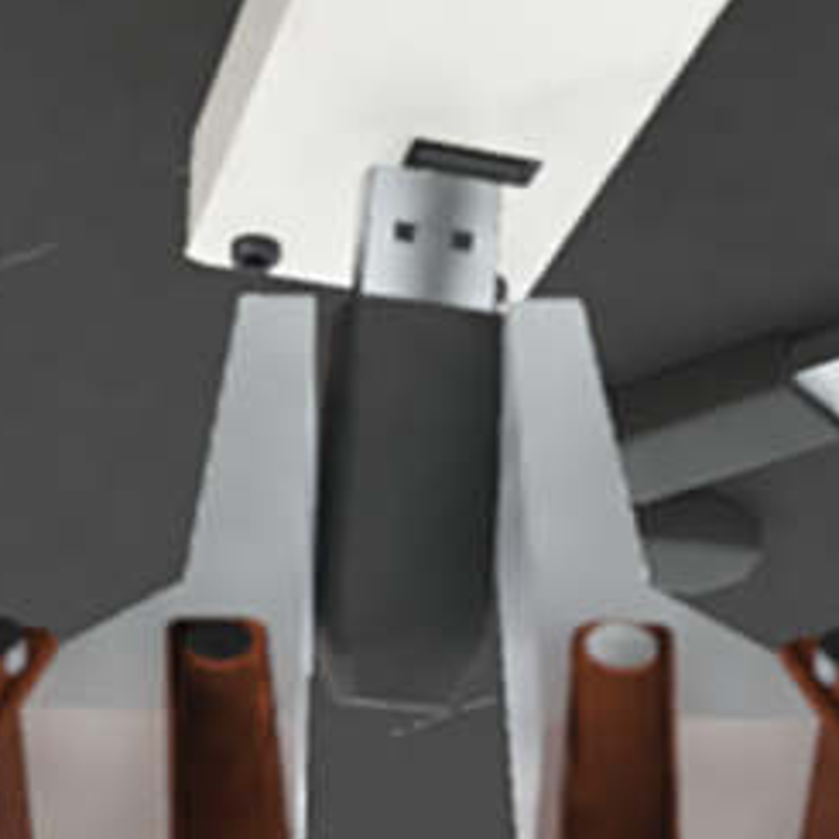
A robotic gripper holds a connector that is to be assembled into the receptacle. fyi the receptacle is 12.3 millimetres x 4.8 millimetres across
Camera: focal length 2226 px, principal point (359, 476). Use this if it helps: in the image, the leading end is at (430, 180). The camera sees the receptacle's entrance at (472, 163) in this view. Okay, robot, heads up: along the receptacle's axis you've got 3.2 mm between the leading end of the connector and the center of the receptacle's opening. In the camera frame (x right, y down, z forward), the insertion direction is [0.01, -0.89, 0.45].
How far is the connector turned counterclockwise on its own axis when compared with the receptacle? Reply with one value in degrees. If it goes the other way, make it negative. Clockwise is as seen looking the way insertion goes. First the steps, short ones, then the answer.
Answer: Across its leading end, its midline runs from (365, 169) to (495, 190)
Matched to the receptacle, that would run from (365, 169) to (495, 190)
So it's rolled about 0°
So: 0
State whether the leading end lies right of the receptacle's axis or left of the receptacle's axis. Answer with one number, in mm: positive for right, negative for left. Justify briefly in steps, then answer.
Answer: Leading end at (430, 180), receptacle at (472, 163)
Gap along the axis ≈ 3.2 mm
Pushed straight in, it lands at (430, 149)
Its miss has a component of 41.4 px left
Scale that way ≈ 11.29 px/mm
Offset = 41.4 / 11.29 = 3.7 mm
So: -3.7
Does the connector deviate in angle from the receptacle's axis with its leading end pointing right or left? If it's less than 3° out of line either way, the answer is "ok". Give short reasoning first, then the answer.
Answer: Leading end at (430, 180)
30 mm back along its center line: (405, 517)
If it were straight, that would be at (431, 485)
The difference has a component of 28.6 px left
At about 11.99 px/mm, that's 28.6 / 11.99 = 2.4 mm
Its rear end leans asin(2.4 / 30) = 5° that way, so its leading end points right
So: right
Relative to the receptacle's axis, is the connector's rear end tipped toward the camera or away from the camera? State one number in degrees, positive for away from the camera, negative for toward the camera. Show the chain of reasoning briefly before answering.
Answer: If it were straight, the connector would be seen about 55° from end-on
It's seen about 73° from end-on
Its rear end leans 73 - 55 = 18° away from the camera, so its leading end points toward the camera
So: 18
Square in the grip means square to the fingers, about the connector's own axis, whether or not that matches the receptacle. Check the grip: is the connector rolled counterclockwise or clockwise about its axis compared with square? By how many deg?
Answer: 15° clockwise
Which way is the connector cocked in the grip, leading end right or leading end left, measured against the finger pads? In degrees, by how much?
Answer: 4° right
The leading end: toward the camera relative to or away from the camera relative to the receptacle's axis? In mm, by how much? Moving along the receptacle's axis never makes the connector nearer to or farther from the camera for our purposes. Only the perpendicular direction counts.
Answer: 2.2 mm toward
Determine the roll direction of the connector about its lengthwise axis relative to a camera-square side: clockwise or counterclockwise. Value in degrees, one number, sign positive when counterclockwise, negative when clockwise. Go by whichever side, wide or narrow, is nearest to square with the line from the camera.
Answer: -16
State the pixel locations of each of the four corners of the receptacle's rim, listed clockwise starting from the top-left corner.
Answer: (414, 136), (546, 160), (528, 189), (398, 166)
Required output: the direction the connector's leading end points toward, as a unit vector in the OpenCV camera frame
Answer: [0.08, -0.98, 0.17]
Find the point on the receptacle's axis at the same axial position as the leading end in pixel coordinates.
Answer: (472, 193)
